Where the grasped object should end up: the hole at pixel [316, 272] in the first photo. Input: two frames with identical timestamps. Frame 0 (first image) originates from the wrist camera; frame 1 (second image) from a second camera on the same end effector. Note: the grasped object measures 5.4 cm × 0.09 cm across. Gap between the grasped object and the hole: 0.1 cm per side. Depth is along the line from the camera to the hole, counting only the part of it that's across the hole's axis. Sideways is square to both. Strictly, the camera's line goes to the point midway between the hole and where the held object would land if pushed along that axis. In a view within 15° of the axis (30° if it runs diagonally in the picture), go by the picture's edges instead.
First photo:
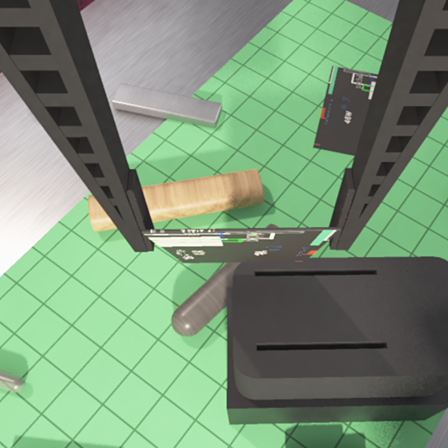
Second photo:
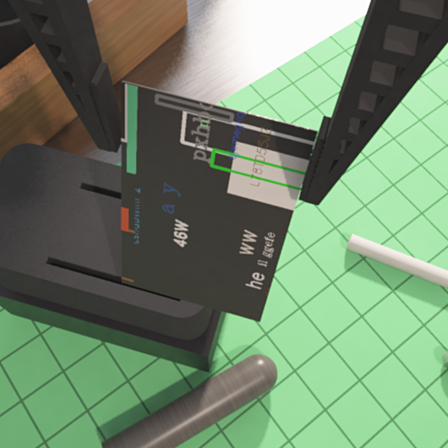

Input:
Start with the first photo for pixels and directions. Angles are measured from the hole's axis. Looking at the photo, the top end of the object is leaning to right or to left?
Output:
right

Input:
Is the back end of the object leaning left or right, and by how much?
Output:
Right, 3°

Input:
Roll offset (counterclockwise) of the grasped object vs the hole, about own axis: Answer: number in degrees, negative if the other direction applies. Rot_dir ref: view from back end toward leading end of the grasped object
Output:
0

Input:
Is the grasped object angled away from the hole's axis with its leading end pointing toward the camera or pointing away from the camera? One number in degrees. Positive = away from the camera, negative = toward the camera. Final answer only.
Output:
22

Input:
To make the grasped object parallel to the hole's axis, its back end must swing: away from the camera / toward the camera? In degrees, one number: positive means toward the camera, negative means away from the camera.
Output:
-22
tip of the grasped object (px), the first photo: (244, 261)
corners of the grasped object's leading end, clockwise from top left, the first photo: (186, 261), (301, 259), (301, 261), (186, 263)
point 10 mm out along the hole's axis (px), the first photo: (319, 262)
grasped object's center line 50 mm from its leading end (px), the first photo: (242, 246)
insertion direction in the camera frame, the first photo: [-0.02, 0.43, 0.90]
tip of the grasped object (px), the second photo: (190, 301)
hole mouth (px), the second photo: (113, 278)
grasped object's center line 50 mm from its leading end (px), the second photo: (204, 204)
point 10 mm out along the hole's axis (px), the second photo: (108, 270)
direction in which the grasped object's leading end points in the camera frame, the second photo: [-0.13, 0.72, 0.68]
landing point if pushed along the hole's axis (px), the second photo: (191, 306)
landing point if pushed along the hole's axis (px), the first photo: (244, 268)

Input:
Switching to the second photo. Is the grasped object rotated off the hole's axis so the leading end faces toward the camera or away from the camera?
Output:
toward

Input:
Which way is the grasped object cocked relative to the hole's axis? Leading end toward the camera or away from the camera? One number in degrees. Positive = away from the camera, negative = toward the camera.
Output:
-17
